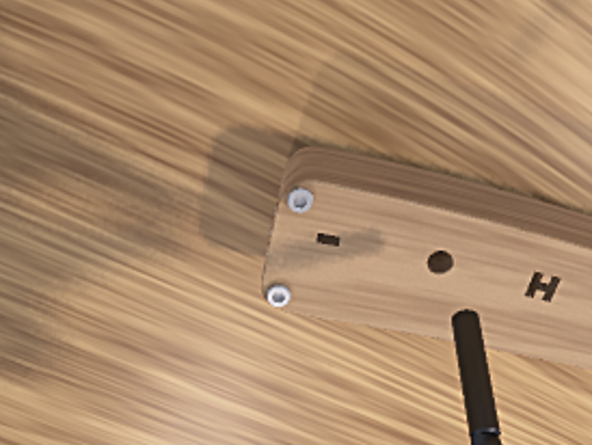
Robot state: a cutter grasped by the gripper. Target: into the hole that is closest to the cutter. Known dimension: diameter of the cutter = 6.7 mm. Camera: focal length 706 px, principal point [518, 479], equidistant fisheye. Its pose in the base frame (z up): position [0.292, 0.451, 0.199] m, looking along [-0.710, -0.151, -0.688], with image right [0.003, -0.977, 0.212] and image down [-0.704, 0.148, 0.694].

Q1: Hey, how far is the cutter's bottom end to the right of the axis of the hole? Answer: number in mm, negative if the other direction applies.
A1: +2.3
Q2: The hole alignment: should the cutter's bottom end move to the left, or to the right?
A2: left
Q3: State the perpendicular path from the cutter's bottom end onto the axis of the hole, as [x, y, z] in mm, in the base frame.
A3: [0.3, 2.3, 0.0]
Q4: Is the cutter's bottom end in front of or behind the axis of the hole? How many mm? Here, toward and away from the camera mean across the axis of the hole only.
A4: 0.7 mm behind
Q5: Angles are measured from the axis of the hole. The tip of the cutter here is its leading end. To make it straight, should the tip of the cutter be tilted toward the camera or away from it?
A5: The tip should be tilted 19° away from the camera.
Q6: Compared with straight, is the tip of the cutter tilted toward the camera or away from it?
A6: The tip is tilted 19° toward the camera.
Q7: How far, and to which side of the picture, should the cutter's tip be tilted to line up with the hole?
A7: 5° to the left
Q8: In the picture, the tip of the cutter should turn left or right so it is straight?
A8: left
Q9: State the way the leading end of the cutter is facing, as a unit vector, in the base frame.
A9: [0.33, -0.03, -0.94]
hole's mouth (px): [440, 262]
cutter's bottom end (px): [464, 316]
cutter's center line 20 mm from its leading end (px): [476, 386]
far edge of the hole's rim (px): [443, 273]
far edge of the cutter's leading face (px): [466, 323]
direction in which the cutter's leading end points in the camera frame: [-0.17, -0.89, 0.42]
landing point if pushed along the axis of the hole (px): [448, 262]
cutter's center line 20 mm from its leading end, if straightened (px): [479, 365]
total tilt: 19 degrees
